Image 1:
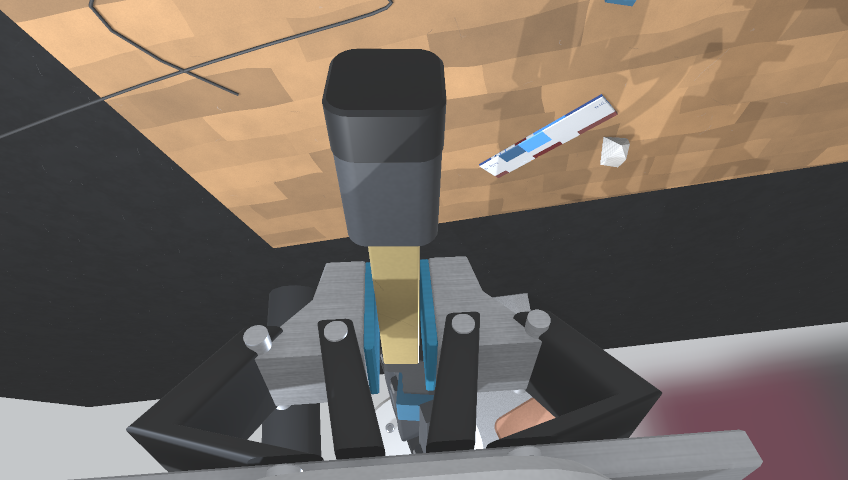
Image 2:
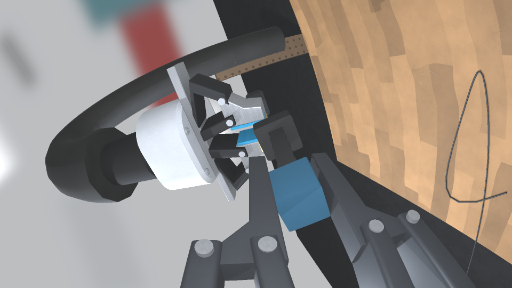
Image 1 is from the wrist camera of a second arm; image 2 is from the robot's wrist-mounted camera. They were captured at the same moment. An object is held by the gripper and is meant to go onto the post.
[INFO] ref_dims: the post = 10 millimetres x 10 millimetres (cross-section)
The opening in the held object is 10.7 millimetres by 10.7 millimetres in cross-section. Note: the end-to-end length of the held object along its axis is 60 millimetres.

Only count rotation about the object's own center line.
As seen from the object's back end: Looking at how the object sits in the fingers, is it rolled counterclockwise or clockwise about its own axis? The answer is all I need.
counterclockwise
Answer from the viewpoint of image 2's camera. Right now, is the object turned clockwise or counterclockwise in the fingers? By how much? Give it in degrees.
24° counterclockwise
